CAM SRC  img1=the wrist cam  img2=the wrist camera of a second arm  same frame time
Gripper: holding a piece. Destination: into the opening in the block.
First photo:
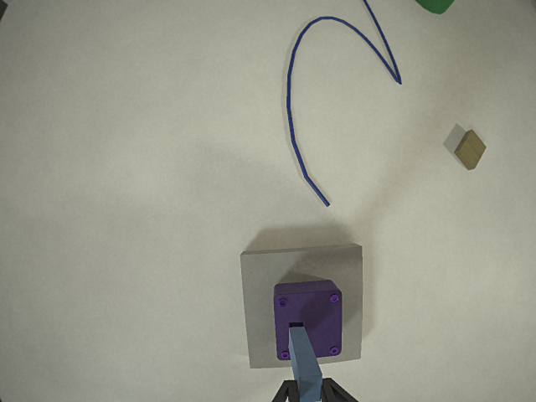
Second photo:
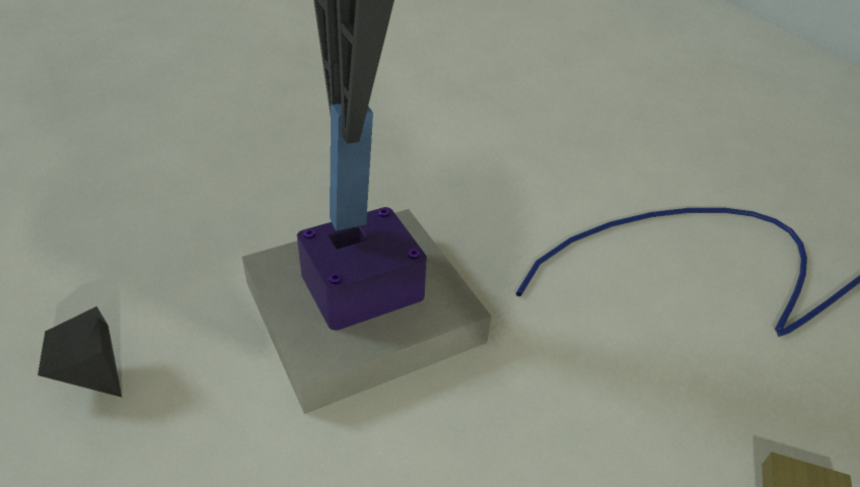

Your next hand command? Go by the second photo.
Swing the piece's back end 4° left, pivoting on its leading end. Twist it 3° counterclockwise, as seen from its back end. Shift the piece 1.6 mm to the near side. Then push it straight in.
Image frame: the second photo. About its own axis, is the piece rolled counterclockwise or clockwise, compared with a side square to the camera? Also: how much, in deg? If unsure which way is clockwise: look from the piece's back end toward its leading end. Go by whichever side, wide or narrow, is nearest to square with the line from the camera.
Counterclockwise, 21°
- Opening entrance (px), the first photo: (297, 332)
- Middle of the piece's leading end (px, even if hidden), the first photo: (296, 337)
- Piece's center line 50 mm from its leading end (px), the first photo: (307, 378)
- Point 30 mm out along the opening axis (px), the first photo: (301, 355)
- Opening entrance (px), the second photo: (348, 237)
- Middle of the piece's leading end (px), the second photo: (347, 221)
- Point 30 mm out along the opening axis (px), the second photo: (345, 185)
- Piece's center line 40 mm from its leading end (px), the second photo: (350, 149)
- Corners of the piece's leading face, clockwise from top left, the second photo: (330, 219), (358, 213), (365, 224), (336, 230)
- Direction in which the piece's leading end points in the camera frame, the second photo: [-0.11, 0.74, 0.67]
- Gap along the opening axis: 8.0 mm
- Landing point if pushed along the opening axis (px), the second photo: (348, 235)
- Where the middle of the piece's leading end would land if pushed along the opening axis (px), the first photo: (295, 332)
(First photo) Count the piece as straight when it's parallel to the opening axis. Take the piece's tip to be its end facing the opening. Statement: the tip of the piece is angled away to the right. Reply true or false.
false
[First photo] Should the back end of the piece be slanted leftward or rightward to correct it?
It should be slanted leftward.
